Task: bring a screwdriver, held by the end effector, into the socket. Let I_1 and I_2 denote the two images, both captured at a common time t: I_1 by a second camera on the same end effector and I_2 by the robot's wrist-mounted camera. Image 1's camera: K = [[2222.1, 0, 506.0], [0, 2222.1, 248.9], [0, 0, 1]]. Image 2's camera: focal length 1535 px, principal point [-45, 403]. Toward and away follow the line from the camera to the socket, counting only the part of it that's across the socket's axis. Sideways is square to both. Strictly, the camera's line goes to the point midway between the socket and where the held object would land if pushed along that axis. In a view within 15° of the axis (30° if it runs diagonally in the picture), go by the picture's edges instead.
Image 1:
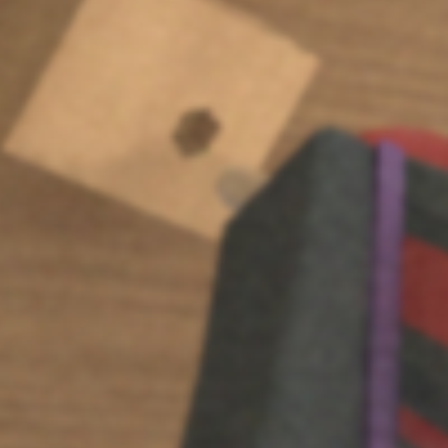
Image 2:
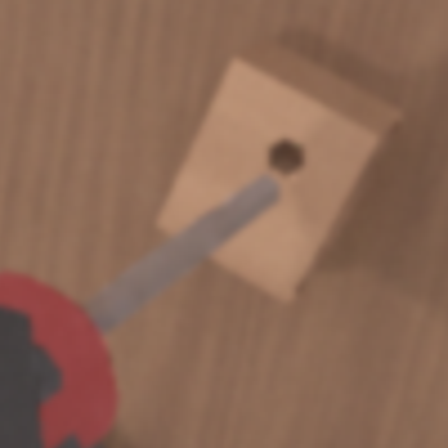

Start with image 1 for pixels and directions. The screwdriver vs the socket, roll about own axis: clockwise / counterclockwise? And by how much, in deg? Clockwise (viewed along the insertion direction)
Unclear from this view: somewhere between 16.0° clockwise and 12.0° counterclockwise. A closer look or another angle would help.

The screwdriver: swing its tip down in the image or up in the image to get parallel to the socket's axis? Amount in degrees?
Up, 4.7°

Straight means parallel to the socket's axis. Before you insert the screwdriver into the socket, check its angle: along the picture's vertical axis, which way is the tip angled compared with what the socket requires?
Down

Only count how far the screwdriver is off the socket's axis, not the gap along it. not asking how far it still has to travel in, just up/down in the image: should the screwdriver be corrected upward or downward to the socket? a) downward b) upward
b

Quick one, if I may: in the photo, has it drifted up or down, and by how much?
Down, 1.5 mm

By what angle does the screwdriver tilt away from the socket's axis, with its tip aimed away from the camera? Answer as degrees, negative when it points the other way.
17.2

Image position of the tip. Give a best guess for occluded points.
[235, 185]

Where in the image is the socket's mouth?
[197, 132]

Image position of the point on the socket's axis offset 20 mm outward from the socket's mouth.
[291, 212]

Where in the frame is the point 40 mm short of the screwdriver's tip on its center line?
[383, 257]

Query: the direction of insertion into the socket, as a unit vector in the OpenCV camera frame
[-0.53, -0.40, 0.75]

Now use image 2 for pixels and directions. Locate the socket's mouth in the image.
[285, 158]

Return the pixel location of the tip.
[268, 188]

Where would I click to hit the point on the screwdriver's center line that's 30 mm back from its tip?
[113, 304]

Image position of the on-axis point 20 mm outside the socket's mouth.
[228, 206]

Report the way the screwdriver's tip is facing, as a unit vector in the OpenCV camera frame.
[0.68, -0.50, 0.54]

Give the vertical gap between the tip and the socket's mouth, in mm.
10.3 mm

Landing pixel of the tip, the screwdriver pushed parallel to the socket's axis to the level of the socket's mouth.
[296, 164]

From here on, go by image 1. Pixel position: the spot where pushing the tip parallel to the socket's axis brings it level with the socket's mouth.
[189, 145]

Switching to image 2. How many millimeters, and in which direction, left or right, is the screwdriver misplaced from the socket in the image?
1.4 mm, right

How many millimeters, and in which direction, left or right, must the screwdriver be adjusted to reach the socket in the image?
1.4 mm, left
